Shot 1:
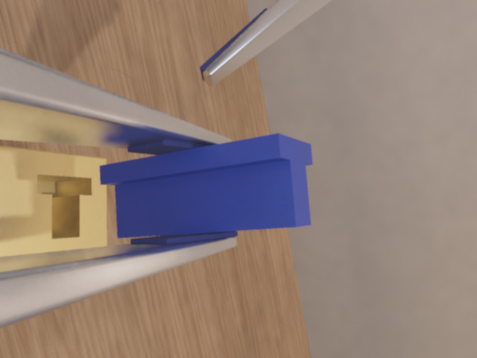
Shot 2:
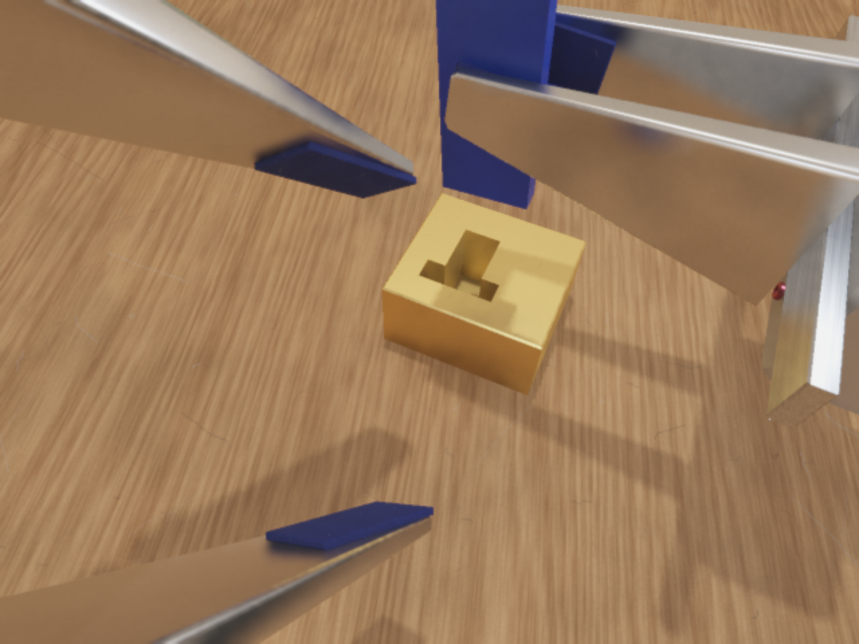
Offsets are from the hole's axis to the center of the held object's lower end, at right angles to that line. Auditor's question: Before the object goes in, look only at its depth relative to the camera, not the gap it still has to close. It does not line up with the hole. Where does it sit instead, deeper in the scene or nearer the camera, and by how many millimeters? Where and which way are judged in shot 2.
Nearer the camera, 1.4 mm
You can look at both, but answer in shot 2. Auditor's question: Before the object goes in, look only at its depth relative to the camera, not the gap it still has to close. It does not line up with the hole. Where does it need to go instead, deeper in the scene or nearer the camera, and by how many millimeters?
Deeper in the scene, 1.4 mm
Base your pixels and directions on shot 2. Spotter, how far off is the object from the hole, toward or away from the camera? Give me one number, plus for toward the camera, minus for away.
+1.4 mm
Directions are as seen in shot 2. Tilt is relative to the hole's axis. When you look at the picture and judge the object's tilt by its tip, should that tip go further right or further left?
The tip should go further left.
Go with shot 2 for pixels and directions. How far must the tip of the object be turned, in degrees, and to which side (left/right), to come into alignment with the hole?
4 degrees, left
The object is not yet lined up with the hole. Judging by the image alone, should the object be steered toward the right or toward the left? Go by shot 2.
Toward the left
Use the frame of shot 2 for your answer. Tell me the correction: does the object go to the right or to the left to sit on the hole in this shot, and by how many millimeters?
To the left, 5.8 millimeters
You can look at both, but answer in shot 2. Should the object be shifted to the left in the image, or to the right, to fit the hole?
It should be shifted to the left.
